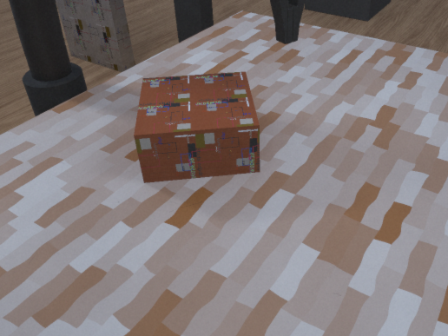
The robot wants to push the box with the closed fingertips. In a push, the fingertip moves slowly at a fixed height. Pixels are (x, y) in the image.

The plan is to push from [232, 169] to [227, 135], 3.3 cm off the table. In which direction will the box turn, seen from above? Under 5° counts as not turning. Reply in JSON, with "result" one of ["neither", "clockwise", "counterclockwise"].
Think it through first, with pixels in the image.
In the image, it goes mostly up.
The center of mass is at [198, 123].
The push's line passes right of the center of mass.
Pushing up, right of the center of mass, turns it counterclockwise.
Answer: {"result": "counterclockwise"}
